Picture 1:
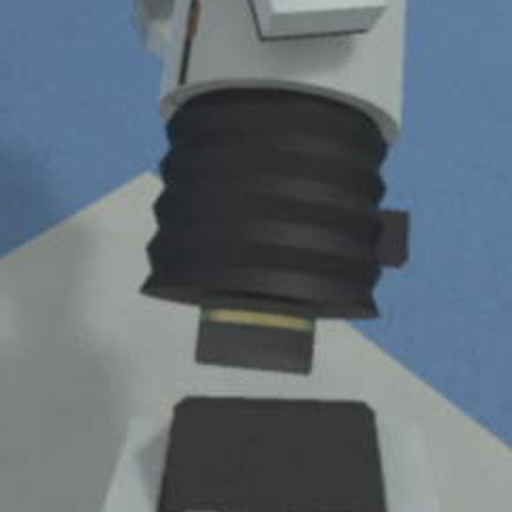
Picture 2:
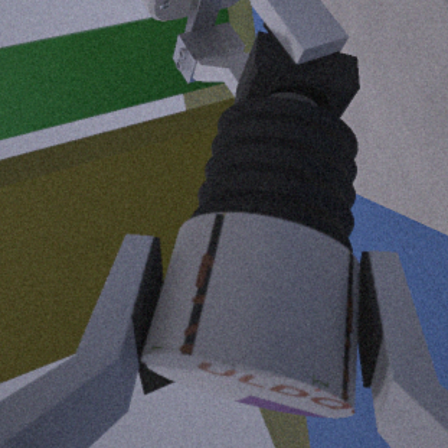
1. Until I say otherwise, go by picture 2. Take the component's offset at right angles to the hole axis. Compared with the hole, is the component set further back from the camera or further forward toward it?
Further forward
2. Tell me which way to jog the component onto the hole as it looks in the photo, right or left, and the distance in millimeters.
Right, 2 millimeters
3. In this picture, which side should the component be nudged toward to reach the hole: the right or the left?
It should be nudged toward the right.
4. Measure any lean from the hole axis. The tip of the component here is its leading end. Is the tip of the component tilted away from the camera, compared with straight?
No
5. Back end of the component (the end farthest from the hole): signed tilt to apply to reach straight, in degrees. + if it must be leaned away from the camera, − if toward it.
-2.6°
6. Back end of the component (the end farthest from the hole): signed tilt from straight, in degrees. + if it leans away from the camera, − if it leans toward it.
2.6°
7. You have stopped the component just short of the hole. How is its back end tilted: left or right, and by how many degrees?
Left, 5.5°
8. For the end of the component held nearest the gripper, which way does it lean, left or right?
left
